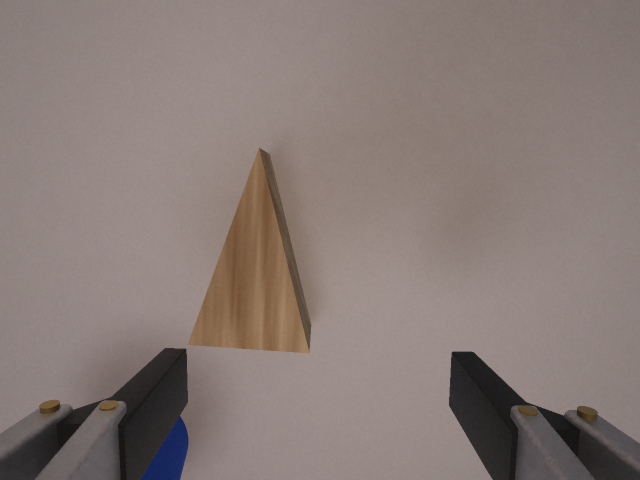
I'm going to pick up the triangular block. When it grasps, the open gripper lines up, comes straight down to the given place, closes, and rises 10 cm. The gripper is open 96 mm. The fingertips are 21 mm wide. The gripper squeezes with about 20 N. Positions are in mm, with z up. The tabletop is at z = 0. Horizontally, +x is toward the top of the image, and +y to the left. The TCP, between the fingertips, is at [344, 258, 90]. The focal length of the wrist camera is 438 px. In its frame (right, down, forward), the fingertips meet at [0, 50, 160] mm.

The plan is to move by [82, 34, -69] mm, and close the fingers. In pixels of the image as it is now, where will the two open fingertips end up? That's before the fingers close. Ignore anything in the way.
[154, 159] and [346, 161]

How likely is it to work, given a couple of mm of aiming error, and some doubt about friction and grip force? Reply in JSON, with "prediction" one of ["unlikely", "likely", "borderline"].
{"prediction": "likely"}

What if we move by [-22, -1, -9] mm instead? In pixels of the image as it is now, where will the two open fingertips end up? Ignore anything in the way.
[199, 419] and [444, 422]

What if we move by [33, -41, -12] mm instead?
[301, 280] and [551, 282]
